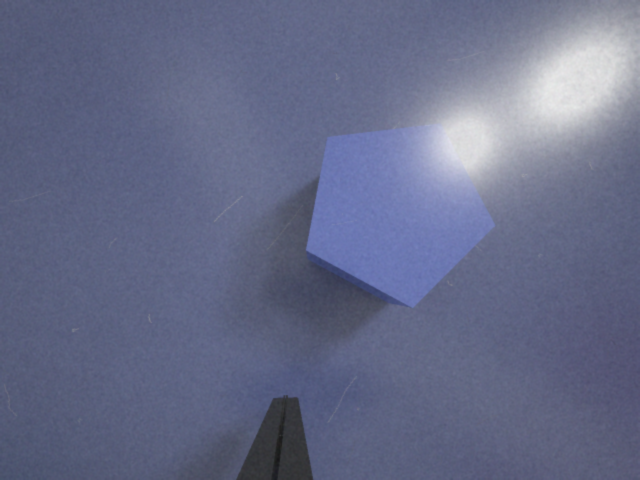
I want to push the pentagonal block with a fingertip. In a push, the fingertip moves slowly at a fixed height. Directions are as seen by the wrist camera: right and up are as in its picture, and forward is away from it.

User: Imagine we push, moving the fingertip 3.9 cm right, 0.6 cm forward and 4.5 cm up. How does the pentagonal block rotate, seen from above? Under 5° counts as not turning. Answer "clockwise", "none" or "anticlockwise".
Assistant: anticlockwise

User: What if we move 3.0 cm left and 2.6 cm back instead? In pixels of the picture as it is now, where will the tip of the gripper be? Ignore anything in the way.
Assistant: (171, 449)

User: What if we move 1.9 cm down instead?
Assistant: (286, 462)

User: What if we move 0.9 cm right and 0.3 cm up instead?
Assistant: (312, 399)

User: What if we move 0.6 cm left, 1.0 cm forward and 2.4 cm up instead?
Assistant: (273, 331)

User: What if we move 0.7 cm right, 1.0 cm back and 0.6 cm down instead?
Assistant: (304, 440)
